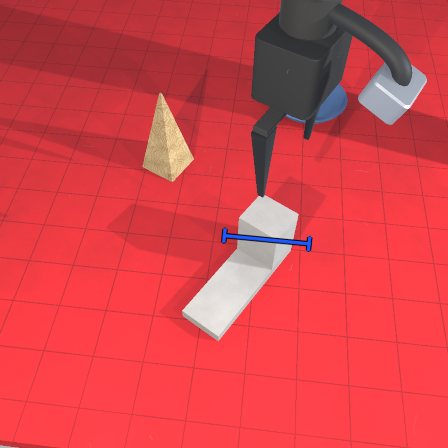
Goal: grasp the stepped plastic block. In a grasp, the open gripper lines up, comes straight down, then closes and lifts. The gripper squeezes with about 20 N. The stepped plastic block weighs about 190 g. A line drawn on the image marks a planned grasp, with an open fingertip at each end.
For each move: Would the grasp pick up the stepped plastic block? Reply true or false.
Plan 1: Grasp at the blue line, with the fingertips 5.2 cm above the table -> false
